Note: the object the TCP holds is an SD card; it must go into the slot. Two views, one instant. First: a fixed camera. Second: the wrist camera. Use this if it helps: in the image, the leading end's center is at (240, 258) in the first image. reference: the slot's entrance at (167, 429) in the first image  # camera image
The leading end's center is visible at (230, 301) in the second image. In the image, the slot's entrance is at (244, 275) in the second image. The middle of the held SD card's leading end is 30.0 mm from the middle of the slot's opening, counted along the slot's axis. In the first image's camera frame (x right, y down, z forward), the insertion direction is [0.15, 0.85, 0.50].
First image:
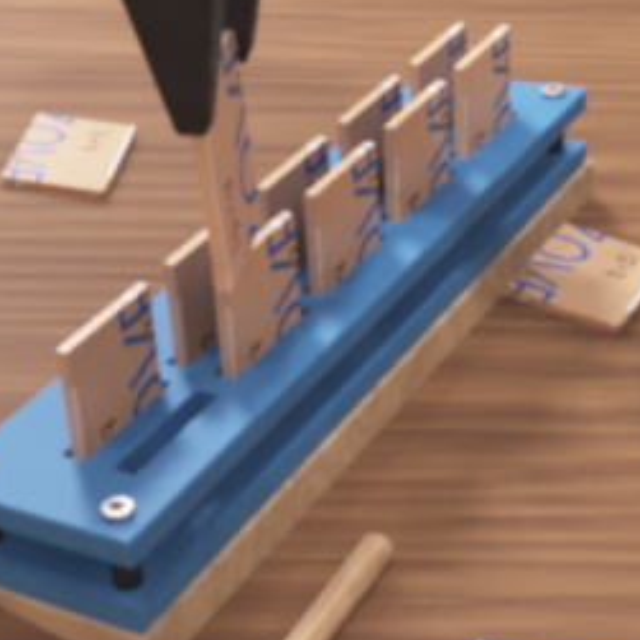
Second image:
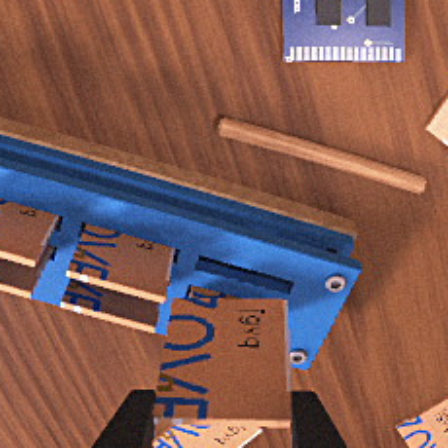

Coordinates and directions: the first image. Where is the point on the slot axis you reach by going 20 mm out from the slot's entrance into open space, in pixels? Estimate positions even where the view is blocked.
(153, 322)
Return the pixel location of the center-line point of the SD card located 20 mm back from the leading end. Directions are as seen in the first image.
(221, 135)
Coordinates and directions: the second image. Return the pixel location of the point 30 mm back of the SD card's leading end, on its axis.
(222, 414)
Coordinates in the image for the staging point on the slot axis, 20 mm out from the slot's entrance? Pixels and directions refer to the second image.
(244, 323)
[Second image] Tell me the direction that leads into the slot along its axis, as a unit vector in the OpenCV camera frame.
[0.01, -0.54, 0.84]
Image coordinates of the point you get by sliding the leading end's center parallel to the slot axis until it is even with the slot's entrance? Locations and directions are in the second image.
(232, 229)
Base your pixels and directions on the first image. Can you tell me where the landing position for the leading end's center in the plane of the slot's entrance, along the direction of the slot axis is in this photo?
(256, 423)
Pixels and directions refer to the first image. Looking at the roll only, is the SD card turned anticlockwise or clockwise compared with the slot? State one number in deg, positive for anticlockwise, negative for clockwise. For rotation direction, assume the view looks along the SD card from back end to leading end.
18
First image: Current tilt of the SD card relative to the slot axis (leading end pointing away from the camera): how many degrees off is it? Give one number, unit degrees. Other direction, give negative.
-2
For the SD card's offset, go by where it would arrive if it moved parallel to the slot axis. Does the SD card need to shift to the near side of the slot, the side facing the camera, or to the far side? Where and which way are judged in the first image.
far
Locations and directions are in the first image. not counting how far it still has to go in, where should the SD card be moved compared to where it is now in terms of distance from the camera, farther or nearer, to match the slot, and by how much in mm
farther, 1 mm
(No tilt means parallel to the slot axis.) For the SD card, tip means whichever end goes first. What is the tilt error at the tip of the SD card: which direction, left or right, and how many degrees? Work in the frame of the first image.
Right, 3°
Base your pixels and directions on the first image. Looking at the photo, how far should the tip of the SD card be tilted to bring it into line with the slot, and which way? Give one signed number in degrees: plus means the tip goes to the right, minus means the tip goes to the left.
-3°
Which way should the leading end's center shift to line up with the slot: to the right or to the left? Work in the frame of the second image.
right
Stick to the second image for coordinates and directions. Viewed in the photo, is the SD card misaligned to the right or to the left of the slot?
Left
